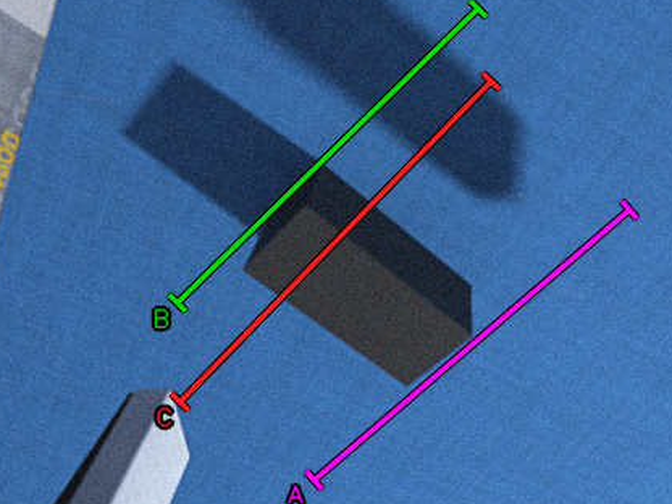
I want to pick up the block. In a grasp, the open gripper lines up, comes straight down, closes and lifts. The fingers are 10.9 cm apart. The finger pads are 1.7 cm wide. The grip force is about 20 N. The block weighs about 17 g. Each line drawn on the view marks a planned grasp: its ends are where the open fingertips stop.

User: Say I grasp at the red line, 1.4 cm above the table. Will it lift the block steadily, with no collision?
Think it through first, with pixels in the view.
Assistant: Open fingertips: [180, 402] and [491, 81]
Way in: clear.
The fingers overlap it by 0.6 cm from their tips.
Width at the pads: 2.1 cm
Once gripped, the pads press on it head-on.
Weight: about 17 g
Center of mass: [366, 278], 1.2 cm horizontally from the middle of where it's gripped
The pads can hold that.
Answer: Yes.
